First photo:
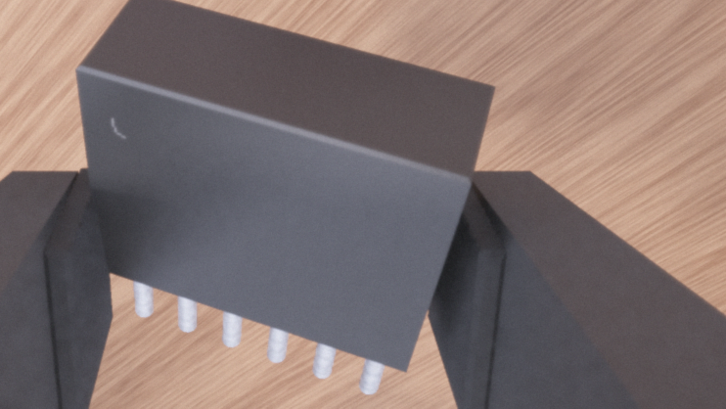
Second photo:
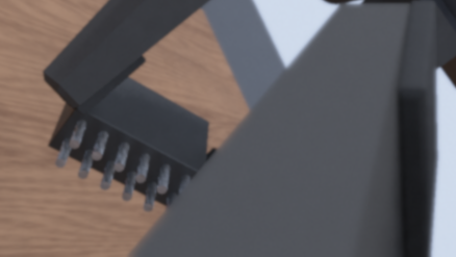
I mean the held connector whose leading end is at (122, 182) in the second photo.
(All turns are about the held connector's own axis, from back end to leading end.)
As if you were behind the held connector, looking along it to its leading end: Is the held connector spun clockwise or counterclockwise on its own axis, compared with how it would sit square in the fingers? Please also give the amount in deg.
20° clockwise
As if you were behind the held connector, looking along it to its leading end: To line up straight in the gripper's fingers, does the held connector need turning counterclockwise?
yes
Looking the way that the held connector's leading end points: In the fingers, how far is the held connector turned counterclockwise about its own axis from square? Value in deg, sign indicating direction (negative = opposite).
-20
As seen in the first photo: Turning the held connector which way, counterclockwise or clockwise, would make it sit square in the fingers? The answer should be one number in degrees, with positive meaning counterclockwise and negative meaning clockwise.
20
